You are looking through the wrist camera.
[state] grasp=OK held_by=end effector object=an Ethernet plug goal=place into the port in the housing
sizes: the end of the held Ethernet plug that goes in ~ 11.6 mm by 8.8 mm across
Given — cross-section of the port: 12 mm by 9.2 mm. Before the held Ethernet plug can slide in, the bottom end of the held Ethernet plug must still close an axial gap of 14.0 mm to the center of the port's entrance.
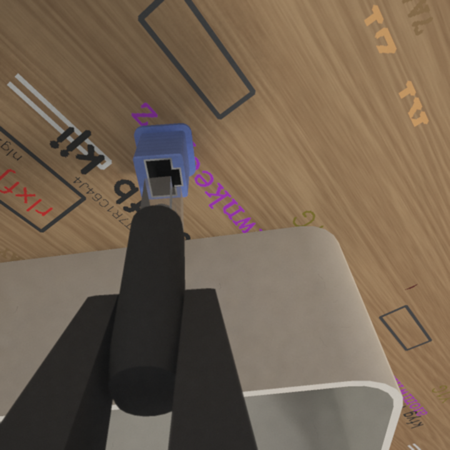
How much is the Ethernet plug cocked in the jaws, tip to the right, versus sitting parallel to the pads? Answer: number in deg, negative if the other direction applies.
-3

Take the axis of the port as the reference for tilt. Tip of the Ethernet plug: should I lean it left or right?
Right.

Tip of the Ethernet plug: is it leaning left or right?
Left.

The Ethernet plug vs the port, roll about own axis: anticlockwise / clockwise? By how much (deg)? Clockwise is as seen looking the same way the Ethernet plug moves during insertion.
0 degrees

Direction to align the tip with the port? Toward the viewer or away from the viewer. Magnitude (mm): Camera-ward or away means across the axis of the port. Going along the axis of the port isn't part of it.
away, 3.2 mm

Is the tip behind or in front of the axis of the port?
in front

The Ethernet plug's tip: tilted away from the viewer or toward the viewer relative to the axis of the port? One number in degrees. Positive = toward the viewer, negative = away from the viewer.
-1

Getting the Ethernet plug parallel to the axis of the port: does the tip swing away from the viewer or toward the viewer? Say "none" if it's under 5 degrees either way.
none

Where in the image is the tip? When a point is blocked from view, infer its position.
(161, 196)

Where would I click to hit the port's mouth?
(161, 178)

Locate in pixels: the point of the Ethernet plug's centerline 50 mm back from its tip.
(148, 367)

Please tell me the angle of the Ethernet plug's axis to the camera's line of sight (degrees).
33 degrees

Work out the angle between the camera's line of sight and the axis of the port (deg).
32 degrees

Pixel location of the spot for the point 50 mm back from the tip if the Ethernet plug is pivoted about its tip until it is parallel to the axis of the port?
(131, 369)

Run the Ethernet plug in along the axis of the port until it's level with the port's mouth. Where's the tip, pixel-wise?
(165, 169)
